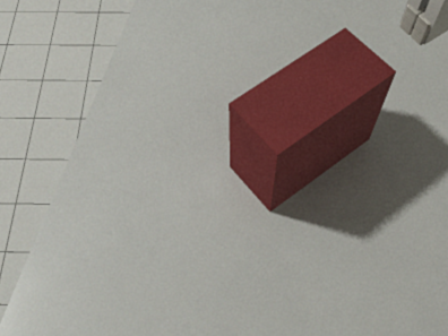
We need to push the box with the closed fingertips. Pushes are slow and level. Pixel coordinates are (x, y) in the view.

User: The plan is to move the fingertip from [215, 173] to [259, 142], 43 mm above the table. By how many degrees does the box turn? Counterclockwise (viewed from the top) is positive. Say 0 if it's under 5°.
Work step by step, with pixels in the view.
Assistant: In the view, it goes mostly right.
The center of mass is at [306, 123]. Projected to the push's height, it's at [309, 108].
The push's line passes through the center of mass.
Pushing right, through the center of mass, slides it with almost no turn.
Answer: 0
